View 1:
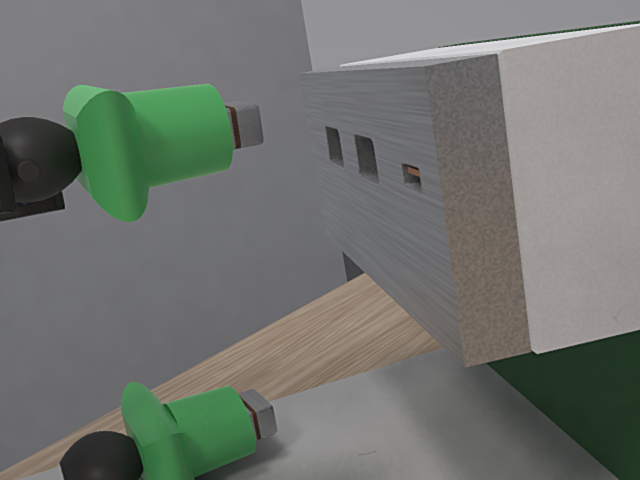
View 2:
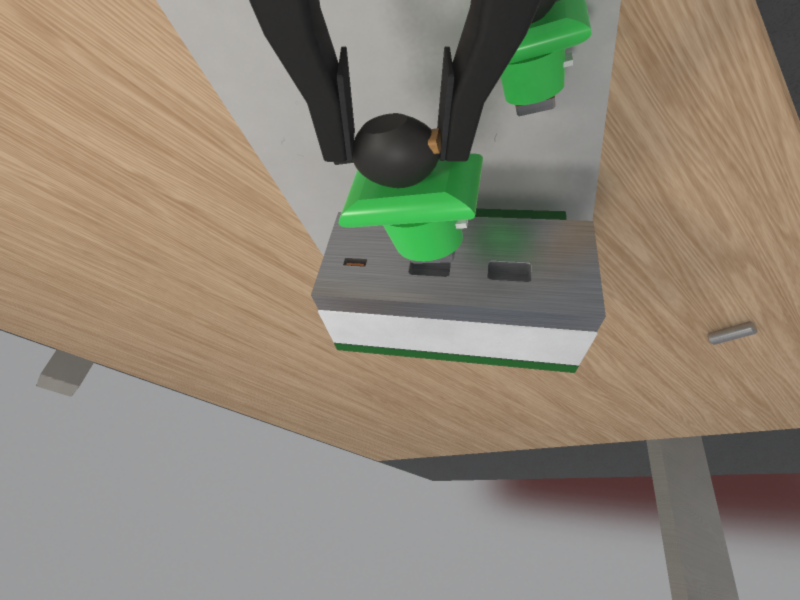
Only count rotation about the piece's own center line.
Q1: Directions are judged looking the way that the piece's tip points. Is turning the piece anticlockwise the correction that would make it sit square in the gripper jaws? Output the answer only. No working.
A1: yes
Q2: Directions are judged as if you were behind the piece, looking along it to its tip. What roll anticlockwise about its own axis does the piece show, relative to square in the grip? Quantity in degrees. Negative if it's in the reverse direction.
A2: -12
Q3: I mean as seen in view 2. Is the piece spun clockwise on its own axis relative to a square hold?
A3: yes
